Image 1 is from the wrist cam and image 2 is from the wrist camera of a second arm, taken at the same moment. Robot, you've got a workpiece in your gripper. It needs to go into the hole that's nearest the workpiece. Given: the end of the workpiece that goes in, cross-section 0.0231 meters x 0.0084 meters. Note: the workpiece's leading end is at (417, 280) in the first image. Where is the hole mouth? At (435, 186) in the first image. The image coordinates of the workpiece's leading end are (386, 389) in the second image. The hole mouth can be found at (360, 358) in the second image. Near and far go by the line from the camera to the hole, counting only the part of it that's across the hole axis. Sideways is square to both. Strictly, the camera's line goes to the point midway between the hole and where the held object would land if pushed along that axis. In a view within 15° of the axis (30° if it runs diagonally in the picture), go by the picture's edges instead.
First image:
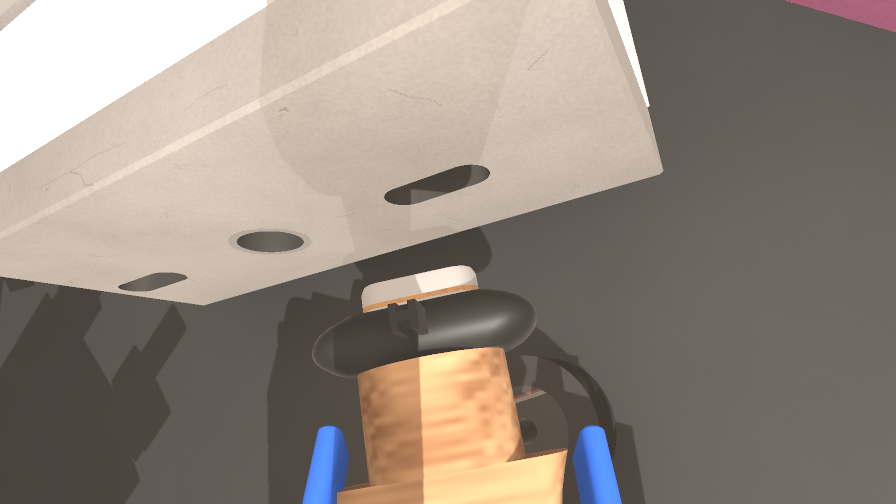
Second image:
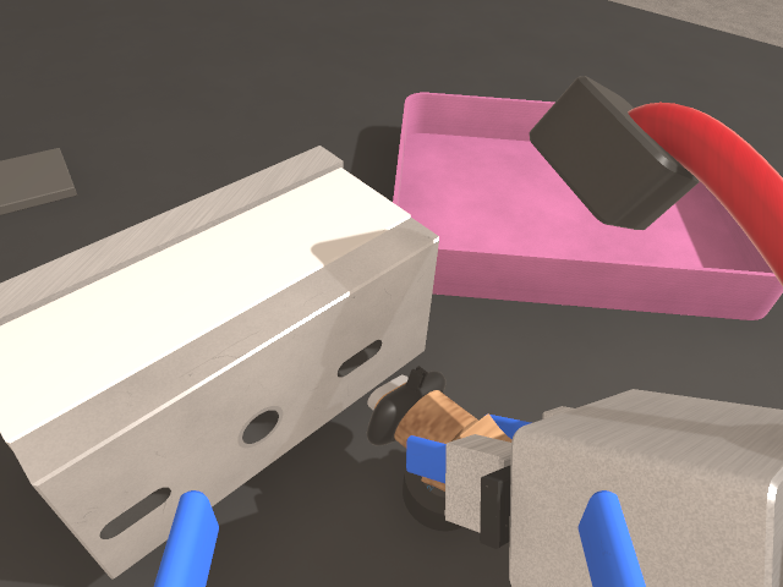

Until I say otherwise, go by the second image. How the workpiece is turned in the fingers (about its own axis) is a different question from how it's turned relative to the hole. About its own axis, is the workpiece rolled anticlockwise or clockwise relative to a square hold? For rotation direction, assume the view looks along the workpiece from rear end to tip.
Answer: anticlockwise

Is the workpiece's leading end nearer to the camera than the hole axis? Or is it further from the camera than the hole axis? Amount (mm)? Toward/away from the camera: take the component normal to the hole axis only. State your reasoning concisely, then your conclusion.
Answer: The second image: tip at (386, 389), hole at (360, 358)
The first image: tip at (417, 280), hole at (435, 186)
Let g be the gap along the axis, d the offset away from the second image's camera, and s the offset downward in the second image
s ≈ 2.2 mm
In the second image it looks 15.7 mm out along the axis: 0.89 g + 0.46 d = 15.7
In the first image it looks -5.4 mm across the axis (right is positive): 0.83 d - 0.56 s = -5.4
Solving: g = 20.2 mm, d = -5.0 mm
=> 5.0 mm nearer

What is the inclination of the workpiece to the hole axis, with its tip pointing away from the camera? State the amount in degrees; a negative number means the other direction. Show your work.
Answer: Tip at (386, 389)
30 mm back along its center line: (446, 437)
If it were straight, that would be at (442, 440)
The difference has a component of 0.9 px further from the camera
At about 0.8 px/mm, that's 0.9 / 0.8 = 1.1 mm
Its rear end leans asin(1.1 / 30) = 2° that way, so its tip points nearer to the camera
=> -2

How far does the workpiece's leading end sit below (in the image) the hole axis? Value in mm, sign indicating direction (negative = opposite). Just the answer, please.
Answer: 2.2

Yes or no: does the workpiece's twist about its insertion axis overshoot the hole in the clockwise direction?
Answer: Yes

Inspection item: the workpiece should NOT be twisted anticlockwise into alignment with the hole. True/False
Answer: False

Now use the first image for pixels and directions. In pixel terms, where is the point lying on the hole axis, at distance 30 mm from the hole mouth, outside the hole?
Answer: (449, 326)

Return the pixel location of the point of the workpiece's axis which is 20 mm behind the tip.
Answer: (433, 382)

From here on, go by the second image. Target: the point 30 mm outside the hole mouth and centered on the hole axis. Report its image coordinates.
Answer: (410, 404)

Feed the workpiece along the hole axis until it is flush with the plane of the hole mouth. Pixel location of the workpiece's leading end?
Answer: (352, 358)

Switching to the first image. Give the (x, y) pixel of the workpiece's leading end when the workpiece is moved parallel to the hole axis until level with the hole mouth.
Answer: (409, 186)

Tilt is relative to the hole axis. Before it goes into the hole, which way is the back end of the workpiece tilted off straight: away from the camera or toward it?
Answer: The back end is tilted 2° toward the camera.

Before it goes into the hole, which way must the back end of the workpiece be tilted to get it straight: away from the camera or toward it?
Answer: The back end must be tilted 2° away from the camera.
